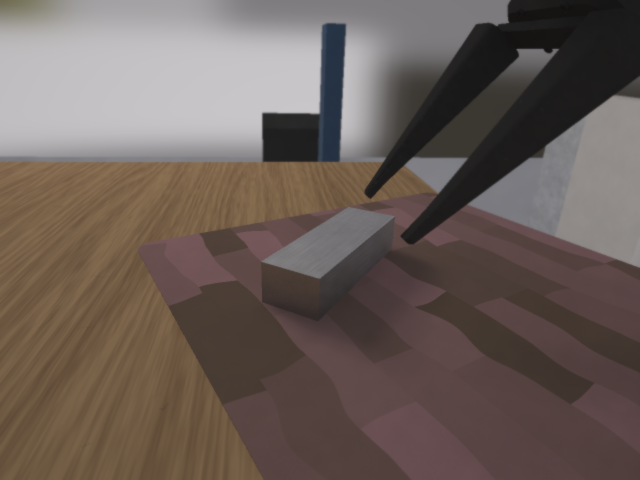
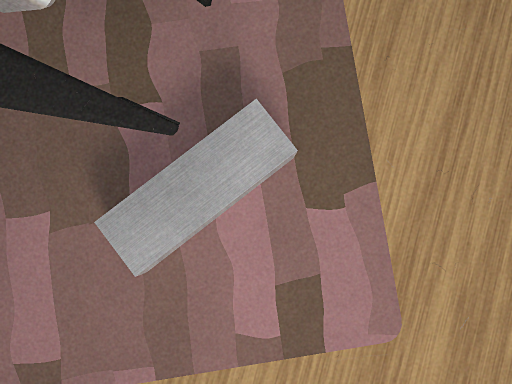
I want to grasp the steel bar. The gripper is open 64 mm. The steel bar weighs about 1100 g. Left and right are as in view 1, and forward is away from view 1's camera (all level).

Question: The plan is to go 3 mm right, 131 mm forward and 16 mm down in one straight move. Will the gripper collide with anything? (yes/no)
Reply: no
